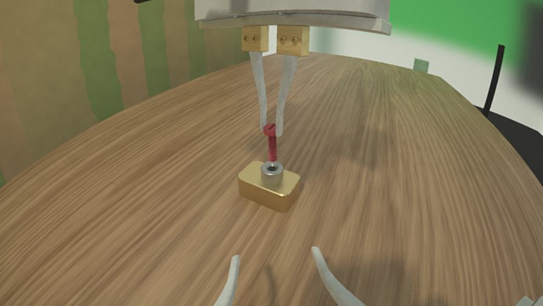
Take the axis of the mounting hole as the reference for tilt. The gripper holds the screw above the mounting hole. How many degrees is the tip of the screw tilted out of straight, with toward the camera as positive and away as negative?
-5°
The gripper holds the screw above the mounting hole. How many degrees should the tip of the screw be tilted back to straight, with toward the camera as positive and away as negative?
+5°
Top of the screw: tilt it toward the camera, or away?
Away
